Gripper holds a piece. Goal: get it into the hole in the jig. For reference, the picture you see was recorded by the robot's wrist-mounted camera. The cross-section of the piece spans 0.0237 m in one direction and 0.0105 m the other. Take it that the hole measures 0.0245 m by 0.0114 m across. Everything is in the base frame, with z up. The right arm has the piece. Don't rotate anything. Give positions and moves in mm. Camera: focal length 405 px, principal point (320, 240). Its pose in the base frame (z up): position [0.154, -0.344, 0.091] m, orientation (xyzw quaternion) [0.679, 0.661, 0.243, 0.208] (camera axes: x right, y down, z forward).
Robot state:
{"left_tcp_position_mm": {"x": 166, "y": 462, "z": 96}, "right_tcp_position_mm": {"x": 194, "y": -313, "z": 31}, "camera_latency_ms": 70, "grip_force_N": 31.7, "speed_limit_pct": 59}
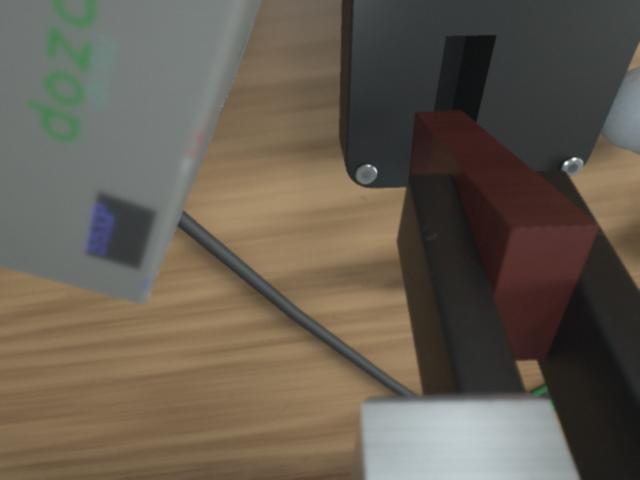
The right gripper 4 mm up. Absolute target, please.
{"x": 194, "y": -313, "z": 35}

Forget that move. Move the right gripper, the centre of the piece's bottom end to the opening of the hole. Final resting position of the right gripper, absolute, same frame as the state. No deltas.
{"x": 180, "y": -306, "z": 23}
